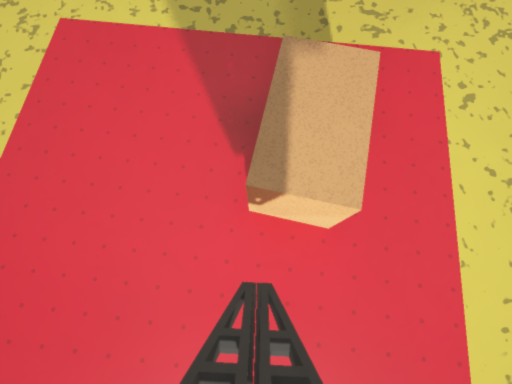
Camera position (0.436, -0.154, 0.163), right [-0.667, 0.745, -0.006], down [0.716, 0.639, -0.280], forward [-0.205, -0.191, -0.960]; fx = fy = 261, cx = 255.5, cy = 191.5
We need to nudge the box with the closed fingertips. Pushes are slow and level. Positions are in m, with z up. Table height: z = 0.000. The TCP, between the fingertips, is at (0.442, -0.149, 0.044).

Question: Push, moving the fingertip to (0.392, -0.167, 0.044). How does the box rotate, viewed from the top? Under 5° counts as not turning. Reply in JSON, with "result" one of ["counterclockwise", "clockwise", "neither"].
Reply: {"result": "neither"}

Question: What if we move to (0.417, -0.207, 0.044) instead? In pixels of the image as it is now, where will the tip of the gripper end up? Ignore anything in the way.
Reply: (201, 163)

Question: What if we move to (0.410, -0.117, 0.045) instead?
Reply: (363, 280)

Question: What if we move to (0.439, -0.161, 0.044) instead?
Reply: (238, 262)
